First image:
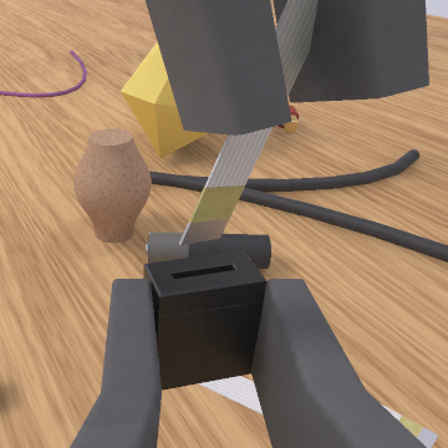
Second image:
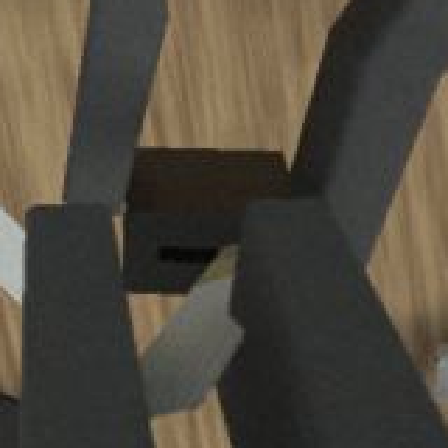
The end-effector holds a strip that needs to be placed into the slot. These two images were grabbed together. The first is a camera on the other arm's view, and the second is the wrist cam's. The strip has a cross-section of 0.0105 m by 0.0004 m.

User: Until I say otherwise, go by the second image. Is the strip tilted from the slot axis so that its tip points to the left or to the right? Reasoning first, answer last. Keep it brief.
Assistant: Tip at (269, 235)
30 mm back along its center line: (176, 368)
If it were straight, that would be at (307, 384)
The difference has a component of 126.2 px to the left
At about 12.68 px/mm, that's 126.2 / 12.68 = 10.0 mm
Its tail end leans asin(10.0 / 30) = 19° that way, so its tip points to the right
=> Right

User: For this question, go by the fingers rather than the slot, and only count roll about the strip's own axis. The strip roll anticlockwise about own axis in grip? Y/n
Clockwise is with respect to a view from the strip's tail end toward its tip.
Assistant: Yes

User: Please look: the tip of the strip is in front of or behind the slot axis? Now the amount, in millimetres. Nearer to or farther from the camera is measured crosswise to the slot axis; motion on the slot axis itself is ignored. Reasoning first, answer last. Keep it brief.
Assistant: The second image: tip at (269, 235), slot at (212, 258)
The first image: tip at (200, 241), slot at (204, 270)
Let g be the gap along the axis, d the offset away from the second image's camera, and s the offset to the right in the second image
s ≈ 6.4 mm
In the second image it looks -1.7 mm out along the axis: 0.41 g + 0.91 d - 0.05 s = -1.7
In the first image it looks 4.6 mm out along the axis: 0.81 g + 0.47 d - 0.35 s = 4.6
Solving: g = 12.6 mm, d = -7.2 mm
=> In front, 7.2 mm

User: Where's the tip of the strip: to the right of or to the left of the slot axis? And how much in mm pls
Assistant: Right, 6.4 mm

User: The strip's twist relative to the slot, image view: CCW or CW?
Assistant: CCW

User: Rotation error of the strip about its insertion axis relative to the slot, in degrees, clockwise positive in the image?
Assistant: -28
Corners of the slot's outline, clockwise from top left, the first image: (171, 272), (232, 263), (236, 268), (174, 278)
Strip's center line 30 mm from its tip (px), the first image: (285, 57)
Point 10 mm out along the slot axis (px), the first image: (208, 224)
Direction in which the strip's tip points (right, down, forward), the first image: [-0.31, 0.86, 0.41]
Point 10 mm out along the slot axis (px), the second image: (217, 296)
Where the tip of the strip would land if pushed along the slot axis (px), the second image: (258, 191)
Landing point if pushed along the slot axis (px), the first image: (195, 302)

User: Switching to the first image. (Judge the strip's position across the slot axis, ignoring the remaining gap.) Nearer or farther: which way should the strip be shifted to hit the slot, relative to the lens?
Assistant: Farther

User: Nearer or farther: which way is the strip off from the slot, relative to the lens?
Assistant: Nearer
